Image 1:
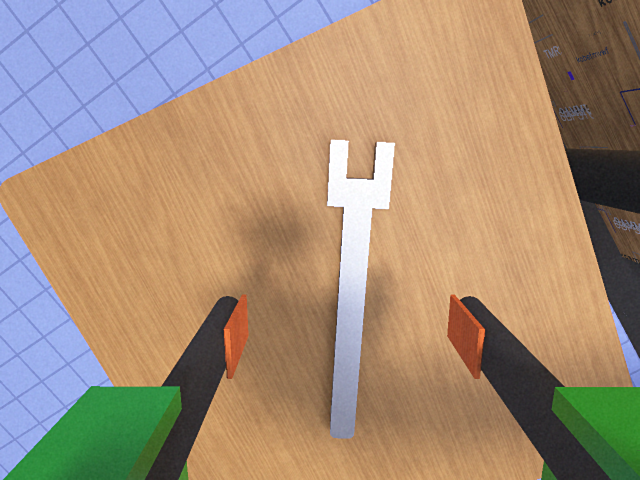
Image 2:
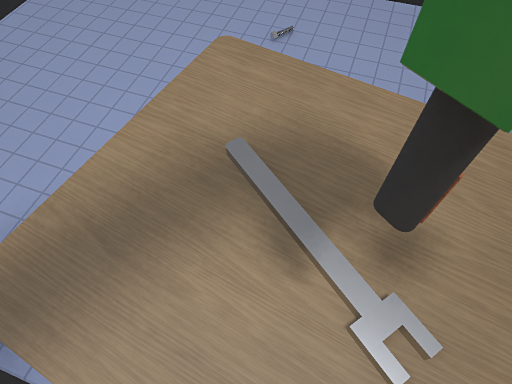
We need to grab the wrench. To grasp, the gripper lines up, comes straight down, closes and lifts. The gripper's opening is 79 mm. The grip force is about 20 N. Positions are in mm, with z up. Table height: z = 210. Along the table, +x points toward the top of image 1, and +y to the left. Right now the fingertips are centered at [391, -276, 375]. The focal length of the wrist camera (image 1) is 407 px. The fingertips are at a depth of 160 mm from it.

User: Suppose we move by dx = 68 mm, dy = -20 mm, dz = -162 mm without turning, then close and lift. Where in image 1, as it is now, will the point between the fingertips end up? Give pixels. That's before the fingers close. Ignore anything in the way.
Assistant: [363, 139]

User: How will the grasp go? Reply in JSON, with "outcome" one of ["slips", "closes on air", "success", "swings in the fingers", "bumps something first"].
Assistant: {"outcome": "swings in the fingers"}
